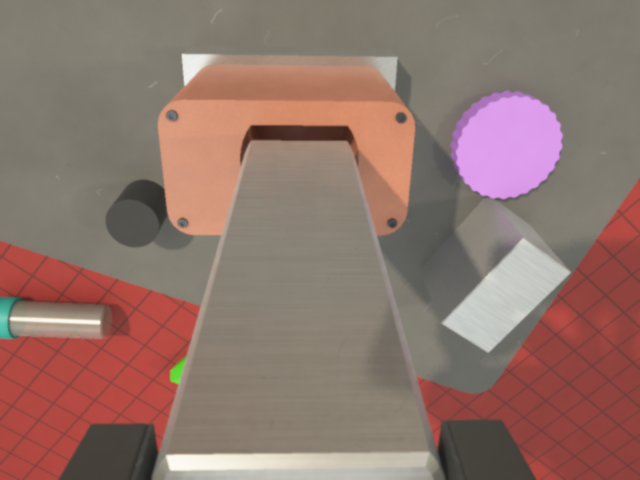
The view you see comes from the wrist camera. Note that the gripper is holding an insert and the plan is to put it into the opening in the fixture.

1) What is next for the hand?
It's lined up and straight, so push it straight in.
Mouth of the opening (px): (299, 160)
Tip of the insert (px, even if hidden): (299, 171)
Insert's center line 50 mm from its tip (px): (299, 232)
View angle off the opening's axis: 18°
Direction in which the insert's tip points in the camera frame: [-0.03, -0.44, 0.90]
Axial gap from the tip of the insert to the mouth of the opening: 9.4 mm
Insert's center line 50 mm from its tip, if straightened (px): (299, 231)
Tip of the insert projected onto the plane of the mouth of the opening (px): (299, 162)
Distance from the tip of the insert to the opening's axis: 0.9 mm
